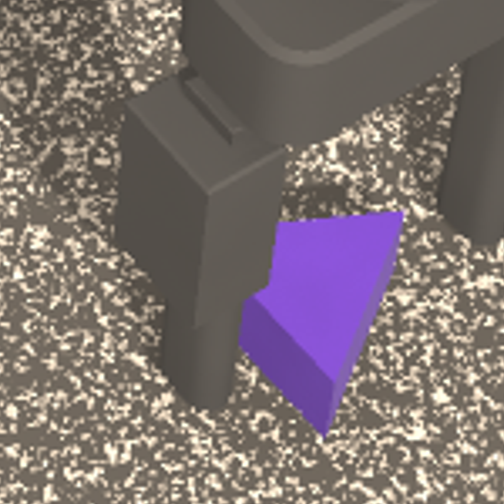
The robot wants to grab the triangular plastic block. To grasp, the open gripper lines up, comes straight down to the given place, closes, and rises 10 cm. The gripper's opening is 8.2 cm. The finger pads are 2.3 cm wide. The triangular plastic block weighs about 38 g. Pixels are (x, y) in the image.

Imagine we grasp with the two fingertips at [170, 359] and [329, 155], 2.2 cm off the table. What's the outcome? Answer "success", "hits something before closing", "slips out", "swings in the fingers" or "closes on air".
slips out
